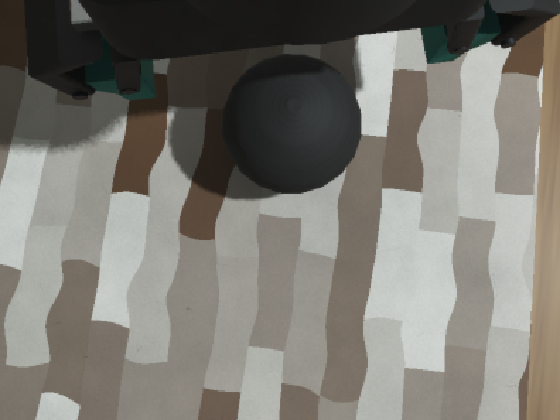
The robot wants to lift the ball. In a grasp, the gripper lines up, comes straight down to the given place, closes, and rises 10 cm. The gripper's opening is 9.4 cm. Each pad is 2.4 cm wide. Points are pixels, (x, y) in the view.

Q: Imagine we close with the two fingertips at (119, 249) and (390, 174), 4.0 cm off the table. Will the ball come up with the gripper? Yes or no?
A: No
